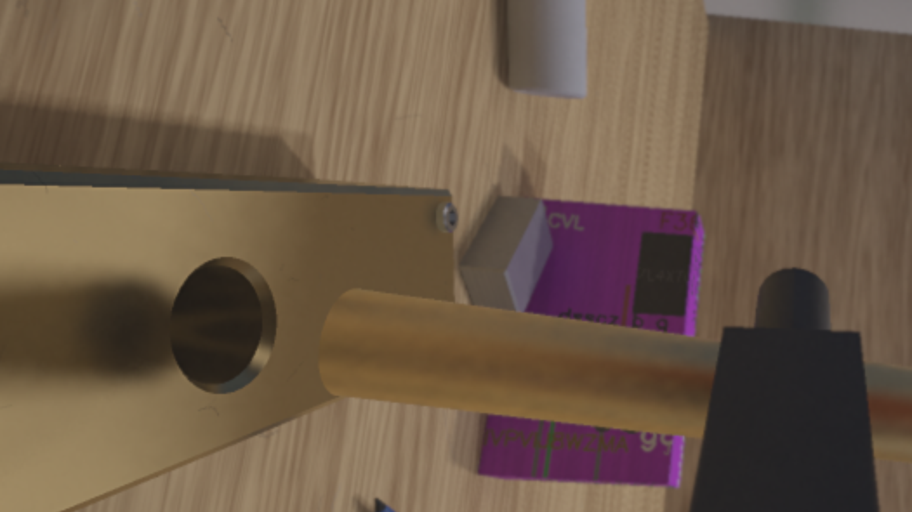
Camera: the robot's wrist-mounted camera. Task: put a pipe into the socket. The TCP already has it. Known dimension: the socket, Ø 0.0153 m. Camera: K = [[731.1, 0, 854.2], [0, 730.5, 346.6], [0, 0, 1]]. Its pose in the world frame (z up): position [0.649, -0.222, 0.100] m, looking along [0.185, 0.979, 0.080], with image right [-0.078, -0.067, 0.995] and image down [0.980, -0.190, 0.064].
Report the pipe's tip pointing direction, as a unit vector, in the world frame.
[-0.09, -0.08, -0.99]
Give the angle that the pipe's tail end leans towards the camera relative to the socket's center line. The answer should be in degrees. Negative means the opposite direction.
-6
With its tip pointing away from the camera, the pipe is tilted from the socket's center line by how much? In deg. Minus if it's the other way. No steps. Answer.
-6
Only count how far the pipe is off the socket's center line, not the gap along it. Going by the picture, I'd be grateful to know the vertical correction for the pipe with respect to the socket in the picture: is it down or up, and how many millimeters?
Up, 1 mm
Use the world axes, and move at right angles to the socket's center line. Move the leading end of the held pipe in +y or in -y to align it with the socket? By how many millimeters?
-y, 2 mm
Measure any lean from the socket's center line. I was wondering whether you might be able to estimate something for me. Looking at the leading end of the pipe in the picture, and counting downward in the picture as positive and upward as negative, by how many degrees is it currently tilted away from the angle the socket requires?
-4°
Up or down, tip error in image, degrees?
Up 4°
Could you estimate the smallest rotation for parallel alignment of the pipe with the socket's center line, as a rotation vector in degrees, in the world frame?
[5, -5, 0]
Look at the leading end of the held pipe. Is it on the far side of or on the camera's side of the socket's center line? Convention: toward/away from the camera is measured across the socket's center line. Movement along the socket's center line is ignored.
Far side
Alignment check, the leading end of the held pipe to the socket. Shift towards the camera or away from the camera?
Towards
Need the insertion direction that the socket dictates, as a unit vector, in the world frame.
[0.00, 0.00, -1.00]
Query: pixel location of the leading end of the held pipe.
[349, 342]
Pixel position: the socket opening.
[228, 325]
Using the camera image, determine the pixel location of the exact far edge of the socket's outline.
[270, 328]
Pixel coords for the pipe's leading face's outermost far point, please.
[374, 343]
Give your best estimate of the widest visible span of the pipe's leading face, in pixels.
108 px
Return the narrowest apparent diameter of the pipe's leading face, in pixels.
54 px
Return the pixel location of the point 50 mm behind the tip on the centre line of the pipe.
[726, 391]
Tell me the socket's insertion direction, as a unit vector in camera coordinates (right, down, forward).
[-0.99, -0.06, -0.08]
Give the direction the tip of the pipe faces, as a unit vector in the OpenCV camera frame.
[-0.97, -0.14, -0.17]
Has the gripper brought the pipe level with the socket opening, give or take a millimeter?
No
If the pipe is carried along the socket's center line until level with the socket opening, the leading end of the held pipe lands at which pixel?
[243, 335]
